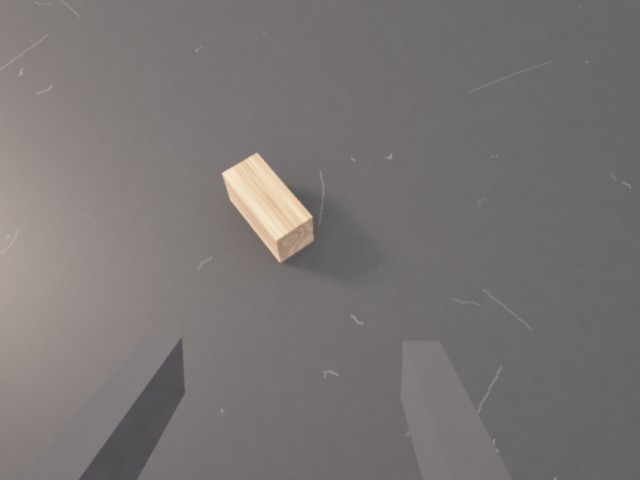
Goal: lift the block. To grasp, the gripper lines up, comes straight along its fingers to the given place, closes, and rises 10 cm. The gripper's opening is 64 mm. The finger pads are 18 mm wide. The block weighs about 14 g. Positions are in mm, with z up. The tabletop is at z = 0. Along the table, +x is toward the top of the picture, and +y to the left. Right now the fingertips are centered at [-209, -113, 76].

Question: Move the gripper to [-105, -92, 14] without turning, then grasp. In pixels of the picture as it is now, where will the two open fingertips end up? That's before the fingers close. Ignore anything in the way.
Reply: [199, 185] and [326, 187]

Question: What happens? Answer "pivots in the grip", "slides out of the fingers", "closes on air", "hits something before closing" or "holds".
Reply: holds
